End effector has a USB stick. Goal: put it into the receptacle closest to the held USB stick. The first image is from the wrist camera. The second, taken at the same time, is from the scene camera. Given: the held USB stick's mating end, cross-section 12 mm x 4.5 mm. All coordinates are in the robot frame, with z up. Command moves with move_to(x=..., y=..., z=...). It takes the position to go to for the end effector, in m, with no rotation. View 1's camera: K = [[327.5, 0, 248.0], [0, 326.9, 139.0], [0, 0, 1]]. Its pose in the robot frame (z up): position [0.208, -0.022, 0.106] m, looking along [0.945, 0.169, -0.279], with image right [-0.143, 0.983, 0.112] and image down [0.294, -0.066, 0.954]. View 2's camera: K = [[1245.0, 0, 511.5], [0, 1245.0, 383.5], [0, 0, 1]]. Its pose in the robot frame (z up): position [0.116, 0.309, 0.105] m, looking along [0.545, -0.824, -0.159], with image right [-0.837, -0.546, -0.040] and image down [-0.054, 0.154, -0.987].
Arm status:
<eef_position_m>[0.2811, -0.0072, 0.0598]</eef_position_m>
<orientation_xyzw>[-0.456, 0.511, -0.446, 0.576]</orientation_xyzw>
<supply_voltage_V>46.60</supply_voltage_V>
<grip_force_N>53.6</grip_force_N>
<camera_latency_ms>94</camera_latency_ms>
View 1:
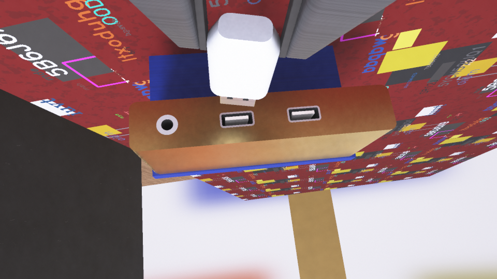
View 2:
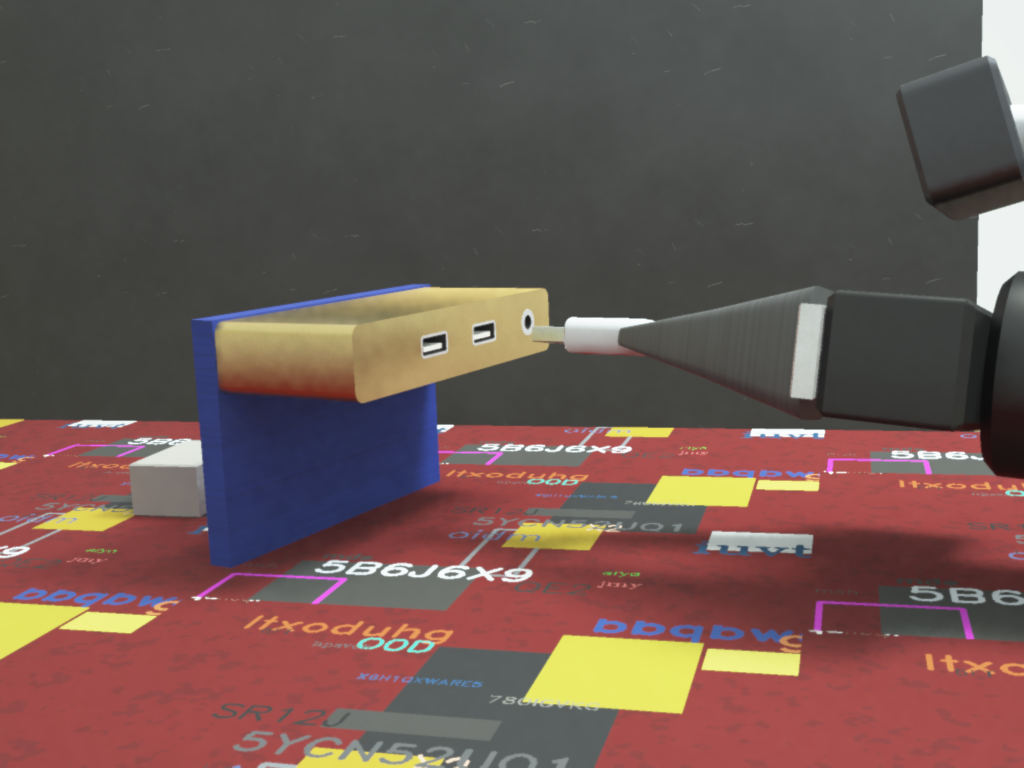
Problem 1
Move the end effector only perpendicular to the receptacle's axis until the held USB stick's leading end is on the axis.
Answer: move_to(x=0.2811, y=-0.0066, z=0.0601)
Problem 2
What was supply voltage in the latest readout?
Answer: 46.60 V
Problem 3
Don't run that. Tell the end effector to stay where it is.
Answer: move_to(x=0.2811, y=-0.0072, z=0.0598)
